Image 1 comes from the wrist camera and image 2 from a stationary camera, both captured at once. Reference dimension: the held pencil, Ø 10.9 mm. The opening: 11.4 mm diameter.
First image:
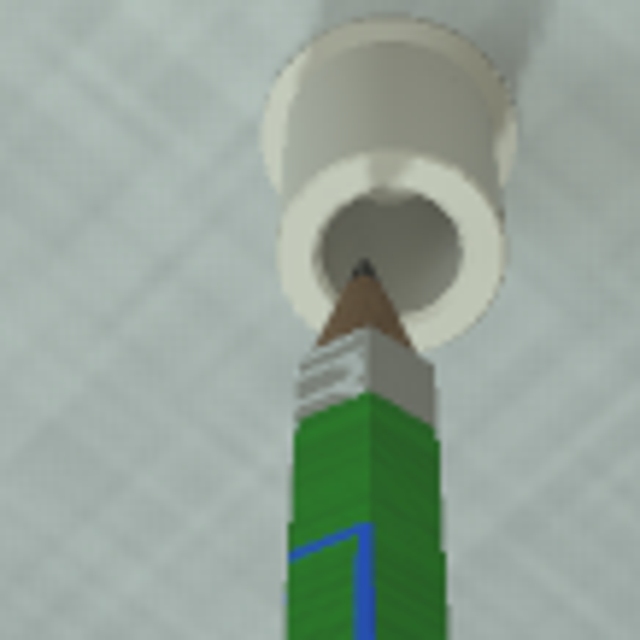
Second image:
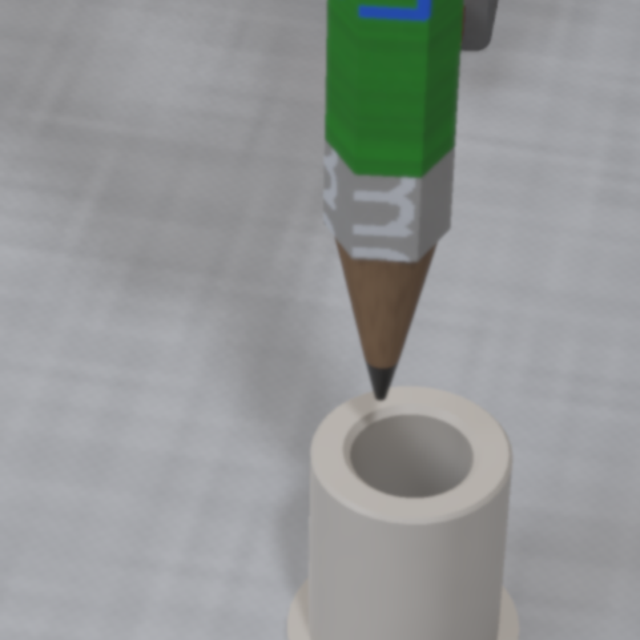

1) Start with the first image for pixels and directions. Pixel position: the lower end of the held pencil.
(364, 265)

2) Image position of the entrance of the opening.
(391, 257)

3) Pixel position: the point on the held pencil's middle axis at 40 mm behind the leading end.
(364, 558)

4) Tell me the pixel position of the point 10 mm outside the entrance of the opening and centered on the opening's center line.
(393, 317)

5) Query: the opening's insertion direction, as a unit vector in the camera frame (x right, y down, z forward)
[0.00, -0.48, 0.88]

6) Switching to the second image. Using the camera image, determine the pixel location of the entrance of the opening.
(412, 450)

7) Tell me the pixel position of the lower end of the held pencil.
(380, 397)

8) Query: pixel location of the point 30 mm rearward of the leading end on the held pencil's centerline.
(390, 127)

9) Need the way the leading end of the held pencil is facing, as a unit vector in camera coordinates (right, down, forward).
[-0.09, 0.75, 0.65]

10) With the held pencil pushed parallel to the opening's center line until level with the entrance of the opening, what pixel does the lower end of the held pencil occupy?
(378, 444)

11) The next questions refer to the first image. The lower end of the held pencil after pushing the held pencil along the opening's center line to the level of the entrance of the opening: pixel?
(364, 232)

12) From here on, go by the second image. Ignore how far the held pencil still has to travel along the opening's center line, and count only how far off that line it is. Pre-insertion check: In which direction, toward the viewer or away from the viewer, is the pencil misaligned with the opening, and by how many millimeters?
Away from the viewer, 1 mm

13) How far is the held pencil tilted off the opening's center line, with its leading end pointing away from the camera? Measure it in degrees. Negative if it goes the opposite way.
0.0

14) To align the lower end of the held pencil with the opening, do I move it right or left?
Right

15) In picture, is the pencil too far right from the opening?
No
